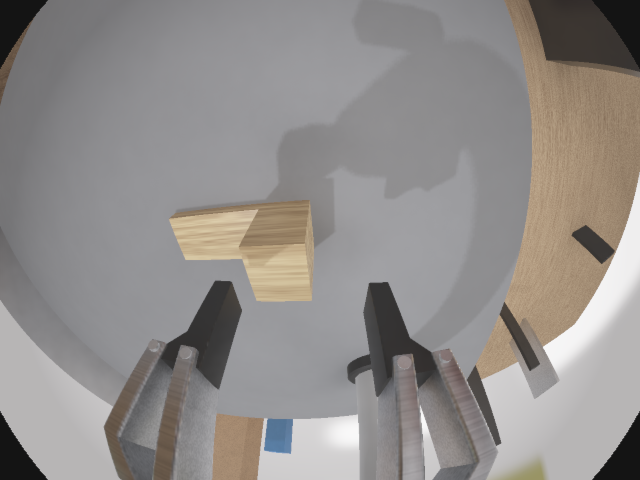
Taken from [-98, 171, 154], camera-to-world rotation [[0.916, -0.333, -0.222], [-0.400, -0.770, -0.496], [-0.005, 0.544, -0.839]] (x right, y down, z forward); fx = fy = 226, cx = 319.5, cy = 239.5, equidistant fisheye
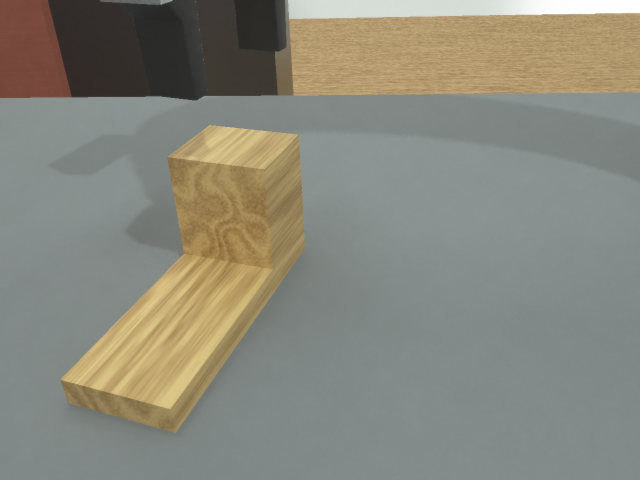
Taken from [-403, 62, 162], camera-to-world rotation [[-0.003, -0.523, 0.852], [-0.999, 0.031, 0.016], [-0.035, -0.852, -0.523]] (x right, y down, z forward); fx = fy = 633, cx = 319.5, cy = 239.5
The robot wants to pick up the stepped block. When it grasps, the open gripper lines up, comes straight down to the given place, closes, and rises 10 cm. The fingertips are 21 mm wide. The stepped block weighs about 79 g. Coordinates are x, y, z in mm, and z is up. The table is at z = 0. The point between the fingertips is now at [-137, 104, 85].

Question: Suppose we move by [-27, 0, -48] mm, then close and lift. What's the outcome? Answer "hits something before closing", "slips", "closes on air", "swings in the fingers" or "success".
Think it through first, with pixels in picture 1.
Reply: Open fingertips: [226, 254] and [314, 255]
Their height above the table: 38 mm
Way in: clear.
The fingers overlap it by 20 mm from their tips.
Width at the pads: 36 mm
Once gripped, the pads press on it head-on.
Weight: about 79 g
Center of mass: [261, 243], 18 mm horizontally from the middle of where it's gripped
The pads can hold that.
Answer: success

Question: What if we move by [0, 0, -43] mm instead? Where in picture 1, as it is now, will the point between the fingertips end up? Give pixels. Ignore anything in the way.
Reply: [305, 246]

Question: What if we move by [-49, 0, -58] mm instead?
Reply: [246, 256]
